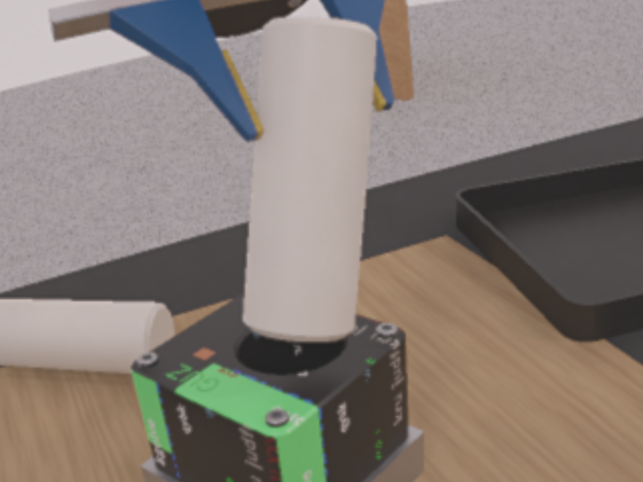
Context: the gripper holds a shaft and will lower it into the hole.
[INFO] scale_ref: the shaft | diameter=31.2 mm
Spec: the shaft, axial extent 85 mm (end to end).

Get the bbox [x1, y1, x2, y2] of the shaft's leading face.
[250, 319, 346, 341]
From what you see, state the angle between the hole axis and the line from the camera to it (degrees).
58.2
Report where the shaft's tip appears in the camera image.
[298, 330]
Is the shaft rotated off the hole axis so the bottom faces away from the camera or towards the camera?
Towards
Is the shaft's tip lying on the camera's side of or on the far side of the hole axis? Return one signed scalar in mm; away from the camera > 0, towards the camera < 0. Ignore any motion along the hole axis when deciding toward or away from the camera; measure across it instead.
-18
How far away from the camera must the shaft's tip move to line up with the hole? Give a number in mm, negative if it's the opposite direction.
18
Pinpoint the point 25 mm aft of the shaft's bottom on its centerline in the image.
[304, 241]
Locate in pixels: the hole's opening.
[290, 342]
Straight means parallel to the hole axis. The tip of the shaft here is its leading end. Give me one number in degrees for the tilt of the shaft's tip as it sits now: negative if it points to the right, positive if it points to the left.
+11.1°
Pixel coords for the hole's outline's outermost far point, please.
[287, 315]
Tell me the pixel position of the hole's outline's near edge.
[293, 372]
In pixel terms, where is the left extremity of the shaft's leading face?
[250, 326]
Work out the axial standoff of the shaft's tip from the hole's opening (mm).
15
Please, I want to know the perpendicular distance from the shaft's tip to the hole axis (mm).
19
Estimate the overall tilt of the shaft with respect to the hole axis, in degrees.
21.2
